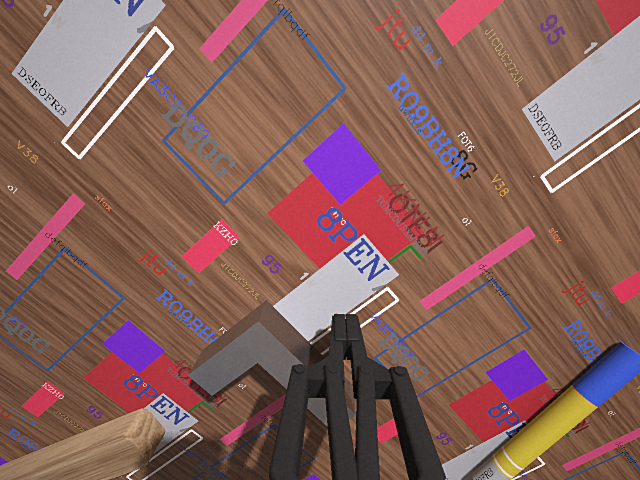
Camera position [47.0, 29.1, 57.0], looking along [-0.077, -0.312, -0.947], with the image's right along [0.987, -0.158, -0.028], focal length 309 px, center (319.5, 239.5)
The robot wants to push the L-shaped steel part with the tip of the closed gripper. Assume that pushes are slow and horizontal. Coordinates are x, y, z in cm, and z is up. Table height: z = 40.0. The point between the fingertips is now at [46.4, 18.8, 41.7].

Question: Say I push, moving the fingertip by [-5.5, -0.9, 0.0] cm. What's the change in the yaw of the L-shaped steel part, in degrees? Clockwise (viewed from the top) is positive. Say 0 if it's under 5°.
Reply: -26

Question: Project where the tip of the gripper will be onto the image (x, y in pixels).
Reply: [255, 347]

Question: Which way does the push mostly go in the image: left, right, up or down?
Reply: left

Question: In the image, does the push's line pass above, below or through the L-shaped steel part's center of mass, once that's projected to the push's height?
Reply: Above it
